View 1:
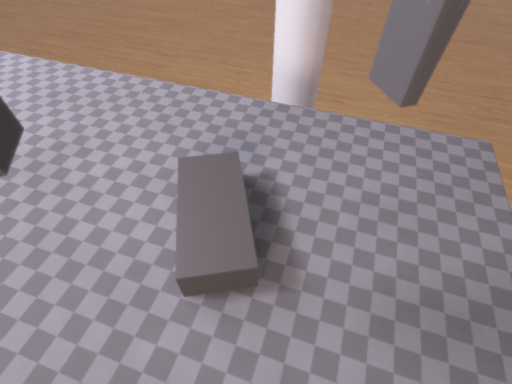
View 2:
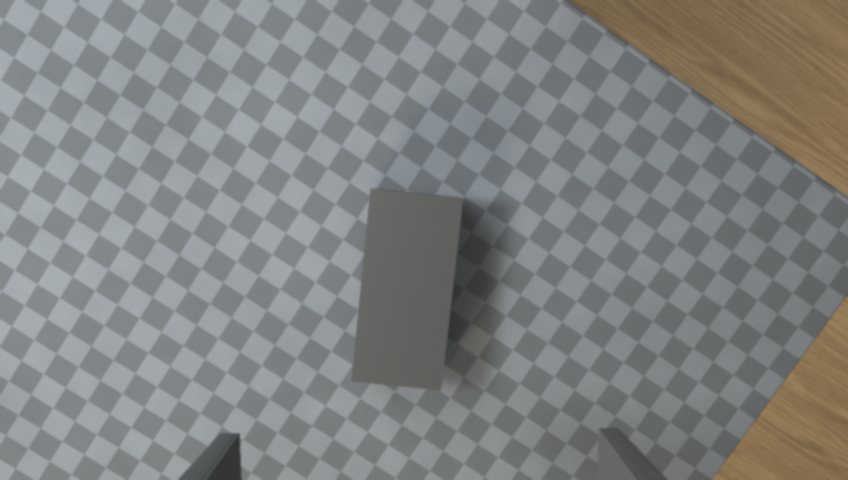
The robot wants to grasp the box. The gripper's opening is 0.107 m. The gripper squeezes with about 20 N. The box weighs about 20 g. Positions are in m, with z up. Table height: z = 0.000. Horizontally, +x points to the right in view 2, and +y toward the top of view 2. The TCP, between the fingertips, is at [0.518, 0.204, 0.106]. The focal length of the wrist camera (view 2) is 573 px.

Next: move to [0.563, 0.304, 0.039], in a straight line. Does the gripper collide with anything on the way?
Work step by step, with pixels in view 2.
Path of the gripper's tip: [420, 460] to [530, 139]
Height above the table: 0.106 m to 0.039 m
Nothing is in the way.
Answer: No.
